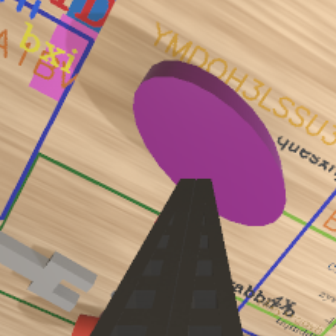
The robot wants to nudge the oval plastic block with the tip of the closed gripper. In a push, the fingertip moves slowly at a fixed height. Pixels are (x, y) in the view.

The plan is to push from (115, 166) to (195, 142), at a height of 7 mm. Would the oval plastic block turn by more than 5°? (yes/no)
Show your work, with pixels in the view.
In the view, it goes mostly right.
The center of mass is at (213, 144). Projected to the push's height, it's at (214, 137).
The push's line passes through the center of mass.
Pushing right, through the center of mass, slides it with almost no turn.
Answer: no
